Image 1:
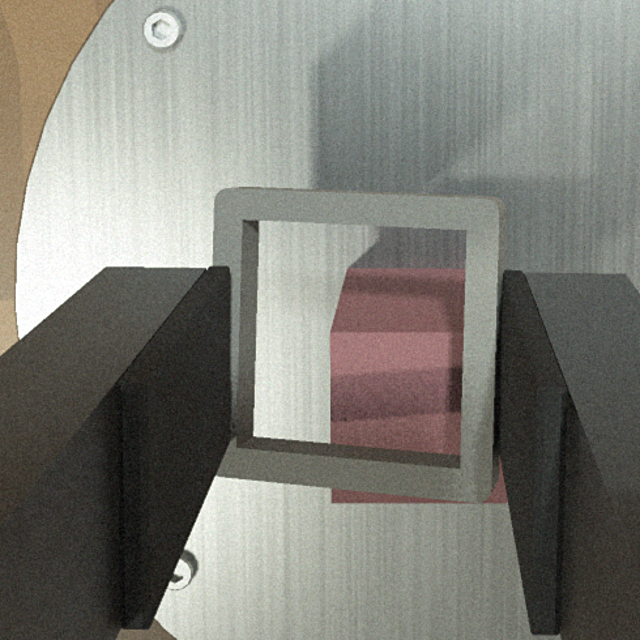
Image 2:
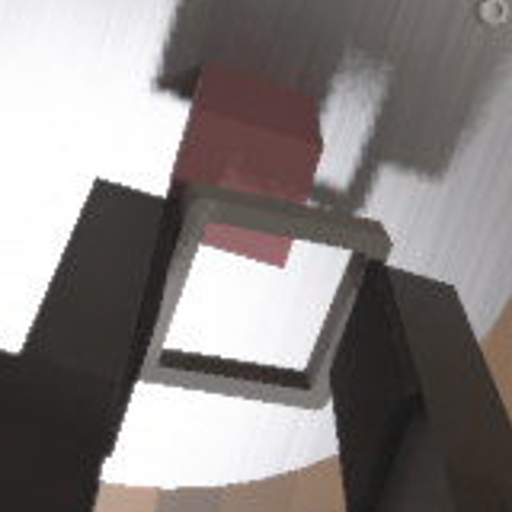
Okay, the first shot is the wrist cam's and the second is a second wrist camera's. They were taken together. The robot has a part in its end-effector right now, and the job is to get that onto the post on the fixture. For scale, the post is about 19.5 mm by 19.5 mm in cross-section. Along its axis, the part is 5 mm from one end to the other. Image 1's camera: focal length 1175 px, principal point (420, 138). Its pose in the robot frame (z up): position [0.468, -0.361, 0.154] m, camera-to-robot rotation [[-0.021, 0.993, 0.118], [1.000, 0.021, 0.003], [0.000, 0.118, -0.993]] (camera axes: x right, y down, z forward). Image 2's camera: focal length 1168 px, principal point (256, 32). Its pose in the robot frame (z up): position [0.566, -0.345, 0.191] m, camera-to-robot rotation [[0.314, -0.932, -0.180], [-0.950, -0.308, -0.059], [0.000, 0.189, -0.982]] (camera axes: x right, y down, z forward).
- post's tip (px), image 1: (419, 418)
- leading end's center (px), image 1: (362, 333)
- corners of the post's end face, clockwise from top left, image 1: (329, 332), (508, 332), (507, 503), (331, 503)
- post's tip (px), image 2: (239, 190)
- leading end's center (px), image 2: (255, 290)
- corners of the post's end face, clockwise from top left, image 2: (194, 108), (324, 147), (284, 269), (156, 232)
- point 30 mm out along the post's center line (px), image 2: (236, 271)
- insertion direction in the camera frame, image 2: [0.00, -0.19, 0.98]
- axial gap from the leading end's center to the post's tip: 6.4 mm
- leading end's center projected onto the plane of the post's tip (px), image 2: (255, 272)
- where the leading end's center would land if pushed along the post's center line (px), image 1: (365, 317)
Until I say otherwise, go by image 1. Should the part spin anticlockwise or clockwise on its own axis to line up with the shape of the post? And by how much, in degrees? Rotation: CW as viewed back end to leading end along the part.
anticlockwise, 1 degree
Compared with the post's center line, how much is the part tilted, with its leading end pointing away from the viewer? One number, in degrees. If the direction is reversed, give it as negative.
6
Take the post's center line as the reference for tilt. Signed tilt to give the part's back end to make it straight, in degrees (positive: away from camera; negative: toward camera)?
+6°
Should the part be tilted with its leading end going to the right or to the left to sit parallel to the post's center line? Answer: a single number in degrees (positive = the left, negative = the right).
14
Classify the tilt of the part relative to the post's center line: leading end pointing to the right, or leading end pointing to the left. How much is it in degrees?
right, 14 degrees
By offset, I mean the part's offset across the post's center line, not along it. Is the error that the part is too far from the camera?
No
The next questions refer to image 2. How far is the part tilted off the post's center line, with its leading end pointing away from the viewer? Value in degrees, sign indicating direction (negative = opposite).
-10
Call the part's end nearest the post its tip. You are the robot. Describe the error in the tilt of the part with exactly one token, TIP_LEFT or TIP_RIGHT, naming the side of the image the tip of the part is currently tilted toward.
TIP_LEFT
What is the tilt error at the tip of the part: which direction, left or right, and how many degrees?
Left, 11°
